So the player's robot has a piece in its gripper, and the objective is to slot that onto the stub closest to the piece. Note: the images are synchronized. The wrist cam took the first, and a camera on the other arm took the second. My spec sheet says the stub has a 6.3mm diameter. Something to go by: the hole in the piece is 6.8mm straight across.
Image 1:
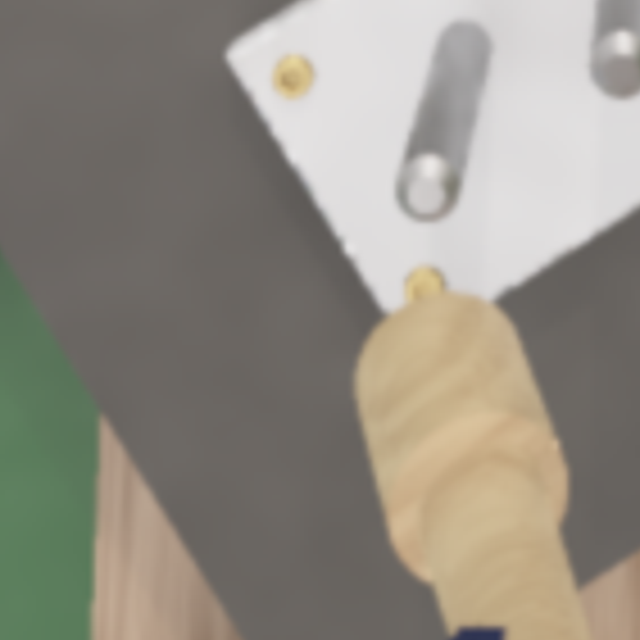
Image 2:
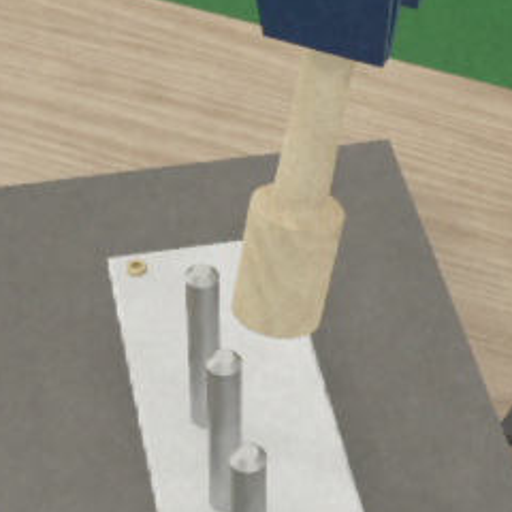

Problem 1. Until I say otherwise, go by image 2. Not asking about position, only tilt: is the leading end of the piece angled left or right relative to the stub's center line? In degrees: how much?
Left, 9.2°
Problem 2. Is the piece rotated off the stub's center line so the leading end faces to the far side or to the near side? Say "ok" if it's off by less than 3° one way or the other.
Near side
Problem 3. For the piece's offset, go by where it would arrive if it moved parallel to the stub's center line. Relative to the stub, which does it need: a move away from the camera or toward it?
toward
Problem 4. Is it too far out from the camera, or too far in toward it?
Too far out from the camera, 3 mm.
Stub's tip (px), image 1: (426,195)
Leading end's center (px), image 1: (438,370)
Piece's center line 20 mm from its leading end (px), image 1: (482,511)
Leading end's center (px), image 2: (275,314)
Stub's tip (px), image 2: (248,451)
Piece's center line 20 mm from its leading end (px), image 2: (299,198)
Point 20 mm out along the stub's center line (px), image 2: (248,369)
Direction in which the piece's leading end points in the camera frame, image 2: [-0.18, 0.79, 0.58]
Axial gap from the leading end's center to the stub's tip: 29 mm
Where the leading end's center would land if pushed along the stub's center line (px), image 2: (272,438)
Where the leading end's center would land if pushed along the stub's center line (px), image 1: (468,224)
